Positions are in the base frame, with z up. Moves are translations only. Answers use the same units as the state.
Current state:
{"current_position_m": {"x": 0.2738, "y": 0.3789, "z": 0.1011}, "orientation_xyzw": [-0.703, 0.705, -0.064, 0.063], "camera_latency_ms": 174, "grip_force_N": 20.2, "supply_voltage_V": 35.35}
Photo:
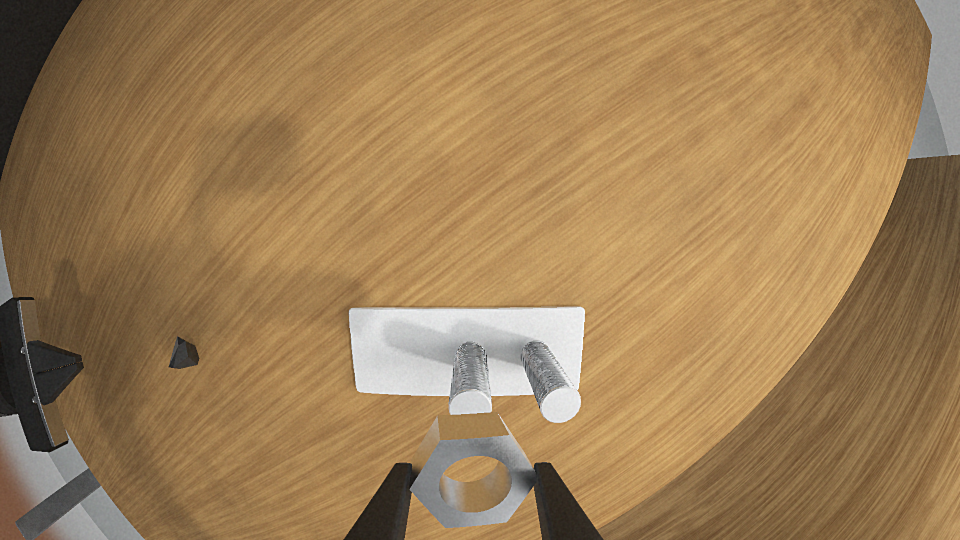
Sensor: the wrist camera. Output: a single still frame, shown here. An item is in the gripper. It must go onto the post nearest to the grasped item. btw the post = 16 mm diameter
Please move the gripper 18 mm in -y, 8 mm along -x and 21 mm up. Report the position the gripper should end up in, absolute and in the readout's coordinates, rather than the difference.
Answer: {"x": 0.2658, "y": 0.3609, "z": 0.1221}

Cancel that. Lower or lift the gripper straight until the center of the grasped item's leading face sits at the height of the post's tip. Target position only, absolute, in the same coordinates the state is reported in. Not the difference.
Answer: {"x": 0.2738, "y": 0.3789, "z": 0.0661}

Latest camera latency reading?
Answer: 174 ms
